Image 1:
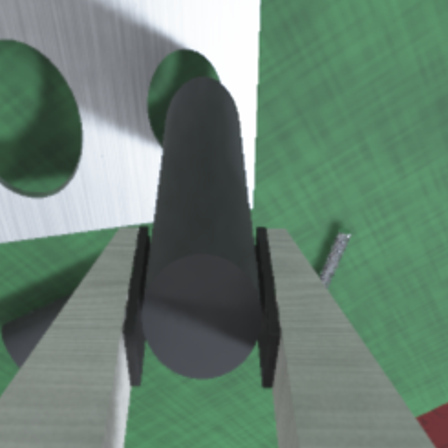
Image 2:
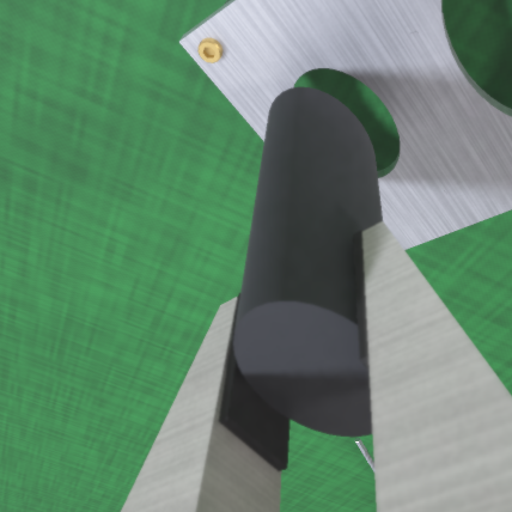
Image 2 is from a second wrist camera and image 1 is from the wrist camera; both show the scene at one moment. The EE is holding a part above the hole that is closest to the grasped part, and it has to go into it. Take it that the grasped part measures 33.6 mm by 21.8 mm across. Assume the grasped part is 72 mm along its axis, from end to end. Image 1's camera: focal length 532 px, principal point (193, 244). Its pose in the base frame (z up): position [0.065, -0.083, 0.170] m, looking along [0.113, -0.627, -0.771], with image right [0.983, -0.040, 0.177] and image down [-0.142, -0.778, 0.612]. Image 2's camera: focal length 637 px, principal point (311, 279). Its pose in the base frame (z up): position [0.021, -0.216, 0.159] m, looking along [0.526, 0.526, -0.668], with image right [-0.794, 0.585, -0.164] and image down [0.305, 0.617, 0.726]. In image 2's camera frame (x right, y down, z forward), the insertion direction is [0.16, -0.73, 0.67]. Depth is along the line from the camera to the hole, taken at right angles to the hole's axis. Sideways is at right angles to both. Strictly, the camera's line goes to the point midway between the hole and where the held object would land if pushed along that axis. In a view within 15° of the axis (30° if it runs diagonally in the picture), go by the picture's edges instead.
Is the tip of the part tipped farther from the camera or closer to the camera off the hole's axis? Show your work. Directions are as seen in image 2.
Tip at (323, 148)
50 mm back along its center line: (322, 283)
If it were straight, that would be at (282, 306)
The difference has a component of 27.1 px closer to the camera
At about 3.55 px/mm, that's 27.1 / 3.55 = 7.6 mm
Its tail end leans asin(7.6 / 50) = 9° that way, so its tip points farther from the camera
Answer: Farther
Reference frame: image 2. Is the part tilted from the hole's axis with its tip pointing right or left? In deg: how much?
7° left
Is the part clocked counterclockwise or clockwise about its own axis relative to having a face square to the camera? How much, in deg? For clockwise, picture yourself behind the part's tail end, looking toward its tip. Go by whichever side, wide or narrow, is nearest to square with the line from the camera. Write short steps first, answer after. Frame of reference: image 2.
Across its tip, its midline runs from (286, 169) to (362, 125)
Square to the camera, that would run from (278, 148) to (368, 148)
So it's rolled about 33° counterclockwise
Answer: 33° counterclockwise
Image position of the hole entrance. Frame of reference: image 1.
(186, 108)
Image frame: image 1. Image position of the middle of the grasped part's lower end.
(203, 133)
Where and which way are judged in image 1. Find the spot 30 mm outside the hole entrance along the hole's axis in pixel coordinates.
(206, 157)
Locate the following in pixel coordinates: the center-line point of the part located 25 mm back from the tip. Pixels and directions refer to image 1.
(202, 181)
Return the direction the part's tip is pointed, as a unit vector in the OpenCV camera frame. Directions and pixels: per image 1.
[0.02, -0.64, 0.77]
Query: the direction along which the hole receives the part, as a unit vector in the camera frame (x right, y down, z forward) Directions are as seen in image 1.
[-0.18, -0.61, 0.77]
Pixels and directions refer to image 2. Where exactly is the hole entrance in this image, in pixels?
(346, 127)
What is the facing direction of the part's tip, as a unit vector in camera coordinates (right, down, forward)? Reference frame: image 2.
[0.02, -0.64, 0.77]
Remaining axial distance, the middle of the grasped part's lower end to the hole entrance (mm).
10.7 mm
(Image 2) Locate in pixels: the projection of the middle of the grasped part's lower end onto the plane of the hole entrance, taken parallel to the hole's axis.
(329, 122)
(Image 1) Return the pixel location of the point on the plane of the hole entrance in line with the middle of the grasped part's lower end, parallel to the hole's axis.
(196, 117)
